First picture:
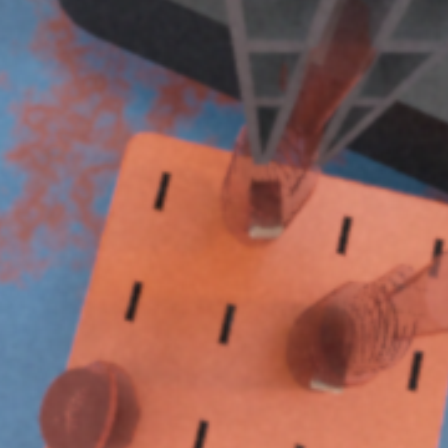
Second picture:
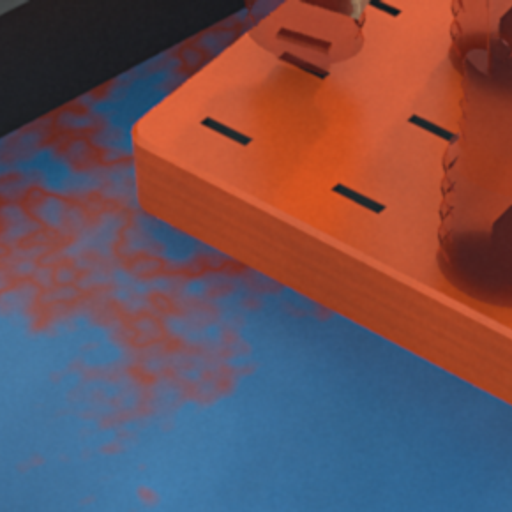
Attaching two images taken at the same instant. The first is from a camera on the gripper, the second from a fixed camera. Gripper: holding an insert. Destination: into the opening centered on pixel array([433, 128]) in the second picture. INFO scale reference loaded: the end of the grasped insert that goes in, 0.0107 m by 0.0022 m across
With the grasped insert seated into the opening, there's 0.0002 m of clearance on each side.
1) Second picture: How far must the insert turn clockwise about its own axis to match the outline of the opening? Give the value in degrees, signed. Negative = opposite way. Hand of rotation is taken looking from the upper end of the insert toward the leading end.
14
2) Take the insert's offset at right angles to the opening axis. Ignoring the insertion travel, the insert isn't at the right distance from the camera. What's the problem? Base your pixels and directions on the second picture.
It's too far from the camera.
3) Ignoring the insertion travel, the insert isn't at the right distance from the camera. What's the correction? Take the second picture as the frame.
Bring it closer to the camera.
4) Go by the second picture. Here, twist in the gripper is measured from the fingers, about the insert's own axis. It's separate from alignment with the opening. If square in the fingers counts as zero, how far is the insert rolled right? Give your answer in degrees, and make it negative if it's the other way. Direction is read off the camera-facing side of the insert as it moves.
0
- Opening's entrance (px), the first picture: x=227, y=324
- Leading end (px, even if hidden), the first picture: x=250, y=212
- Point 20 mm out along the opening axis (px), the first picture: x=240, y=308
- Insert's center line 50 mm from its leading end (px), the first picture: x=300, y=117
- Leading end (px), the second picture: x=303, y=64
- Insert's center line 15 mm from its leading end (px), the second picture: x=305, y=3
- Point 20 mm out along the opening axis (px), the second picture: x=438, y=45
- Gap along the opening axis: 1.0 mm
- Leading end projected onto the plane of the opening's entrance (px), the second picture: x=303, y=68
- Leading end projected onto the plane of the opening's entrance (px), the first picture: x=249, y=214
